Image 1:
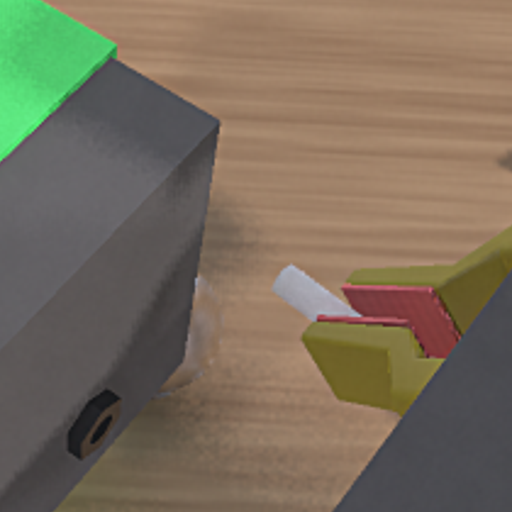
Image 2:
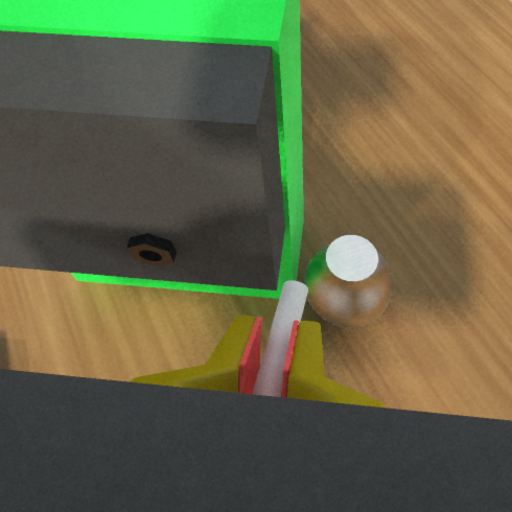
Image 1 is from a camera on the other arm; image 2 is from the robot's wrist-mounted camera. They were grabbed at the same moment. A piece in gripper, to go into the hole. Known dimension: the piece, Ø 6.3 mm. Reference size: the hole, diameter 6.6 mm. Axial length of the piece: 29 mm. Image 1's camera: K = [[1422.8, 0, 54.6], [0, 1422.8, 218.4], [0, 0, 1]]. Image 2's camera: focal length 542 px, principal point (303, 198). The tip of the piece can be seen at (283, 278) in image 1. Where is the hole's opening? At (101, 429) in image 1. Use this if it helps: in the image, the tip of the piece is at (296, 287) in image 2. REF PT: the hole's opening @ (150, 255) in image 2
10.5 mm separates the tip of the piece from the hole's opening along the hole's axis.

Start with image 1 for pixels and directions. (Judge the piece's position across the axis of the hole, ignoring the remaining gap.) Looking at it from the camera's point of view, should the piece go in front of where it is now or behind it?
front
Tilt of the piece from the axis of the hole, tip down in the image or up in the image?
up
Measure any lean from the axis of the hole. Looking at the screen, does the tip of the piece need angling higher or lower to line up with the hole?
Lower
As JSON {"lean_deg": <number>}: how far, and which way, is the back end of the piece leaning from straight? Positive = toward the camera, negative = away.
{"lean_deg": 6}
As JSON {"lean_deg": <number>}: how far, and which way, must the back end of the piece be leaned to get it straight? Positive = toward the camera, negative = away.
{"lean_deg": -6}
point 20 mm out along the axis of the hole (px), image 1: (189, 491)
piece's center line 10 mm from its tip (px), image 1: (323, 309)
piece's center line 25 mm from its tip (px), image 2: (269, 385)
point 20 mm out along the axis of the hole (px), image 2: (131, 323)
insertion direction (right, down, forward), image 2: [0.10, -0.83, 0.55]
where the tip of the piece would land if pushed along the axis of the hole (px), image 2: (300, 250)
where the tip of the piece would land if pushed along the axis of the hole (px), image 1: (237, 250)
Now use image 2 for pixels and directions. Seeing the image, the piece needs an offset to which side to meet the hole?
The left
